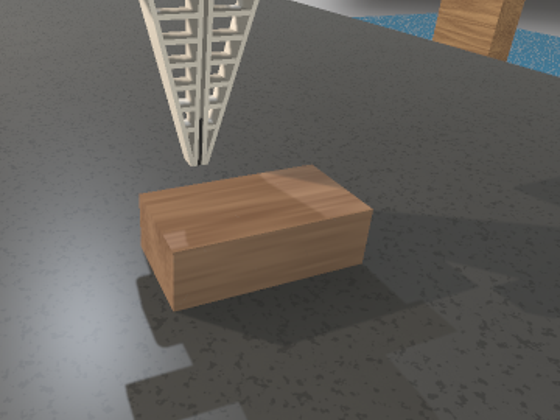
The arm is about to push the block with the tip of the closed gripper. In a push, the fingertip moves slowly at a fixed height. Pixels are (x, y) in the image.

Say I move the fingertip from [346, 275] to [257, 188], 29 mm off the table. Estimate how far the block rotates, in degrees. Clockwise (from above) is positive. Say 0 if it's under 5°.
-31
